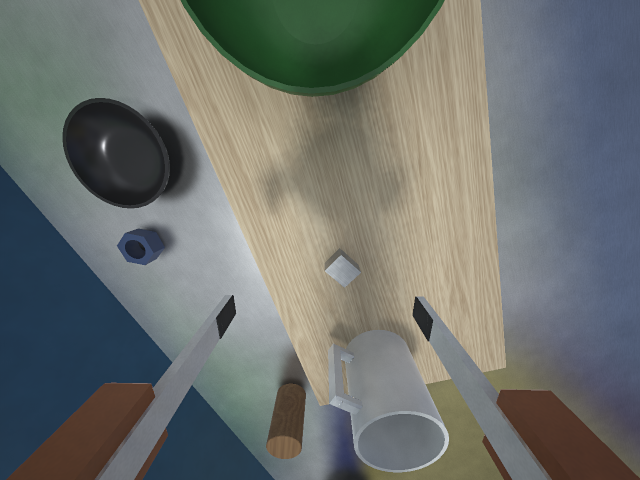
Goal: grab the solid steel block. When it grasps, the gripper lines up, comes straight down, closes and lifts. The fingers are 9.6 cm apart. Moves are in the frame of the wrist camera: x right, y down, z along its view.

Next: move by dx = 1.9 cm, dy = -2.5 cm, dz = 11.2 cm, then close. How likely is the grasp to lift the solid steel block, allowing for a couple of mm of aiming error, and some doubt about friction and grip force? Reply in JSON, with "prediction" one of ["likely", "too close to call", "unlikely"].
{"prediction": "unlikely"}

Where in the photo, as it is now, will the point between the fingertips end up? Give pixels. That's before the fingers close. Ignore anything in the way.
(340, 249)

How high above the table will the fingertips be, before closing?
0.6 cm
